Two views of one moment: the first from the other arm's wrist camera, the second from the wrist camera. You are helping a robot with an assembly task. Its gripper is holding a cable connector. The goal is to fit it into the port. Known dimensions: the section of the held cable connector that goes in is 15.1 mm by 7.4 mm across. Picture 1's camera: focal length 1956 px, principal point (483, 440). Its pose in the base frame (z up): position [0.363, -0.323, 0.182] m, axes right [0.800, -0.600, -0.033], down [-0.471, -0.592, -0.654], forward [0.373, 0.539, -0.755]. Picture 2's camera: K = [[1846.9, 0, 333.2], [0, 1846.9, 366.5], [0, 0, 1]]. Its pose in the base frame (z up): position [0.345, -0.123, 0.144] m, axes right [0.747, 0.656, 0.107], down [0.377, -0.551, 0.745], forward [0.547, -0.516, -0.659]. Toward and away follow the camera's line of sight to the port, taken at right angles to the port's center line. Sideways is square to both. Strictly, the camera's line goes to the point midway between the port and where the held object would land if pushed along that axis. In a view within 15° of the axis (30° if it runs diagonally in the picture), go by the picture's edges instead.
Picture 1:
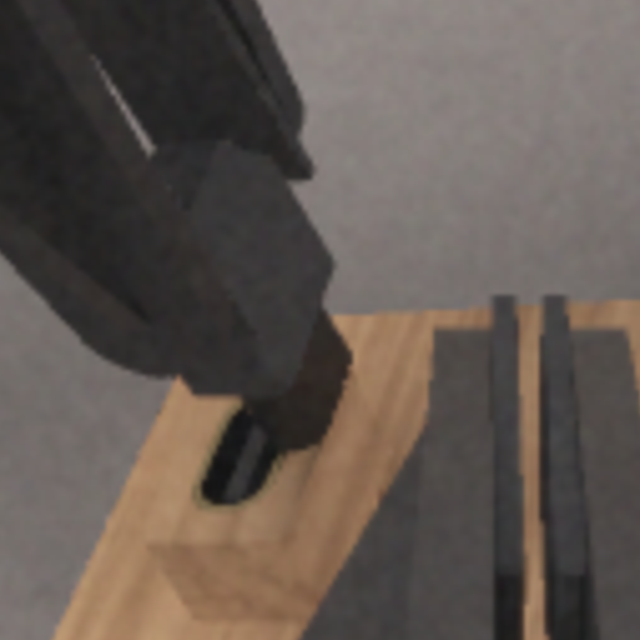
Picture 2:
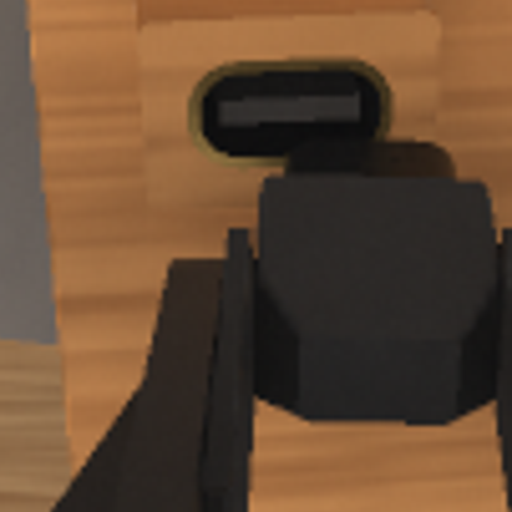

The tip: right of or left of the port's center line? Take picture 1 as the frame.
Right
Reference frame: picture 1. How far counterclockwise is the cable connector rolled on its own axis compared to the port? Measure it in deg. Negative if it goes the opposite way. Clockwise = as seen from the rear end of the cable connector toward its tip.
-2
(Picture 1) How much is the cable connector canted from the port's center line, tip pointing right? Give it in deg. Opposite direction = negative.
5
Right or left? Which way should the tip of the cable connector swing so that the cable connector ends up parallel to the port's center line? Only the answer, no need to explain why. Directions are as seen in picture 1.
Left
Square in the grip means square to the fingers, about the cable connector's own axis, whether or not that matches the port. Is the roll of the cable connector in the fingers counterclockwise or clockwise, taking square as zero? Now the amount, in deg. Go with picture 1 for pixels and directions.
Clockwise, 2°
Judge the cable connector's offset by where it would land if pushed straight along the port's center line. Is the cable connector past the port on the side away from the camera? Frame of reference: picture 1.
Yes
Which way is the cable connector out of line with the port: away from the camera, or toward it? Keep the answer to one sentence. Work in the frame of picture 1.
It is out of line away from the camera.
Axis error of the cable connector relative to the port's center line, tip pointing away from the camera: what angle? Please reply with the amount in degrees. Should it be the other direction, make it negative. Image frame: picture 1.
4
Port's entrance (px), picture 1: (247, 450)
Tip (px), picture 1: (312, 397)
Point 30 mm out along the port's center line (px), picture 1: (131, 245)
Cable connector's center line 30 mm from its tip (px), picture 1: (186, 211)
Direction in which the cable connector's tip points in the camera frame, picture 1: [0.34, 0.59, 0.74]
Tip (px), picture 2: (370, 176)
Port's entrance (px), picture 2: (290, 113)
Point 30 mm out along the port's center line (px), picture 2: (329, 290)
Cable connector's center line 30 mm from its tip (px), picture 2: (377, 354)
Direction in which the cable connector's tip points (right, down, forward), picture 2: [0.00, -0.52, 0.85]
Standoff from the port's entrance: 1.0 mm
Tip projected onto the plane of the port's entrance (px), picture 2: (368, 171)
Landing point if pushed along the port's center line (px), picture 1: (315, 403)
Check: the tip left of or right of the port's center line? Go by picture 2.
Right
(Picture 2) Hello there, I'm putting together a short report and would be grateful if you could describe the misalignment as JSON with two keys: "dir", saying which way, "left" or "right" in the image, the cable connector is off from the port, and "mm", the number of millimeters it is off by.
{"dir": "right", "mm": 5.3}
